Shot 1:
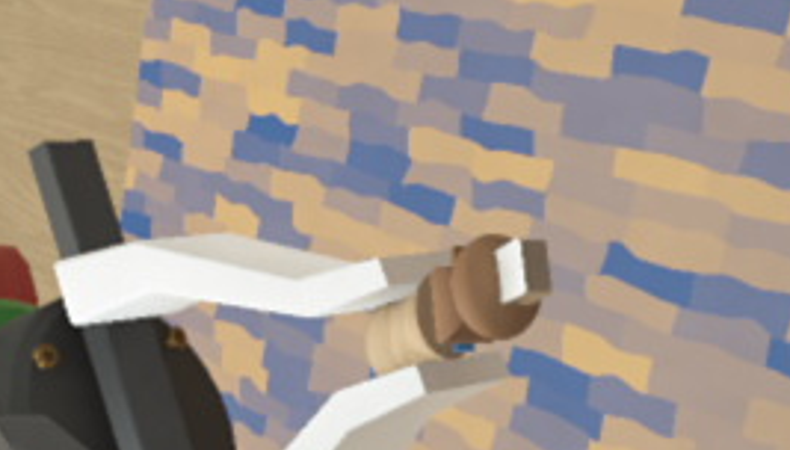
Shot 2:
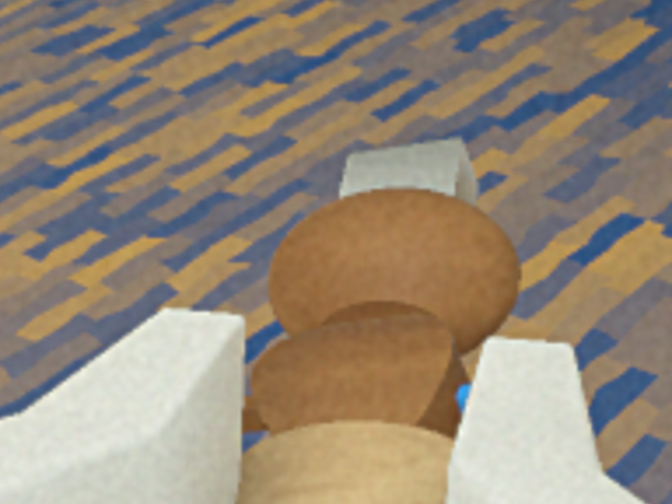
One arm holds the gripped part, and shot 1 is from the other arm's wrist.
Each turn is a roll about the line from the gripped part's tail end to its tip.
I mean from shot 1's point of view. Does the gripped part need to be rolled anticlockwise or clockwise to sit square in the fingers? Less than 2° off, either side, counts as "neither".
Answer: anticlockwise
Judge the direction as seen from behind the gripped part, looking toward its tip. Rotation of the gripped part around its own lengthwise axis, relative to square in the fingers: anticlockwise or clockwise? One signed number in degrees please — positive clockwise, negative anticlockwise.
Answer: -15
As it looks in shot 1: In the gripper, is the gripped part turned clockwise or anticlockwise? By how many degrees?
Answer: 15° clockwise
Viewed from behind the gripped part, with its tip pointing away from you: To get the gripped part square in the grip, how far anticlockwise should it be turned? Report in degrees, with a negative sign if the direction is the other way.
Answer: -15
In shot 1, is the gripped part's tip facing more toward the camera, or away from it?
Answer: toward
